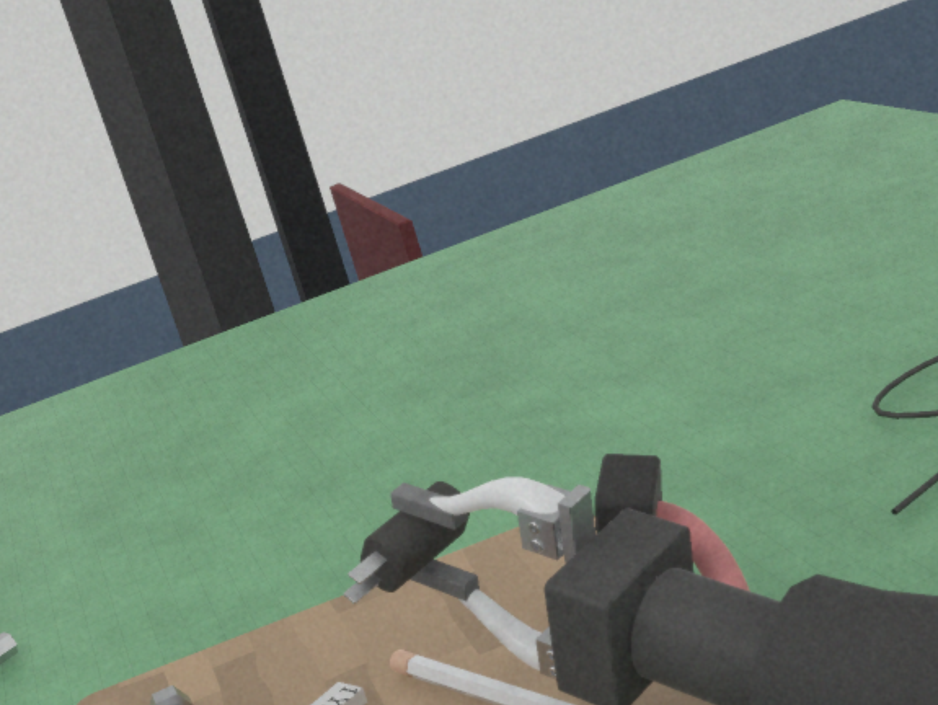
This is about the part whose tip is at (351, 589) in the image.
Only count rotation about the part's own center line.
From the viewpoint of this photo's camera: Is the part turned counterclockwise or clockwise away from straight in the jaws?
Clockwise
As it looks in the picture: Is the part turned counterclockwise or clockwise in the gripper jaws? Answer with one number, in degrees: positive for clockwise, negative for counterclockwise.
+24
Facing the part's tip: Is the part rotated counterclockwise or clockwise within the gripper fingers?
Clockwise
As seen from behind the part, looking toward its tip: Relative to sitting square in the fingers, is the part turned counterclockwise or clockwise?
Counterclockwise
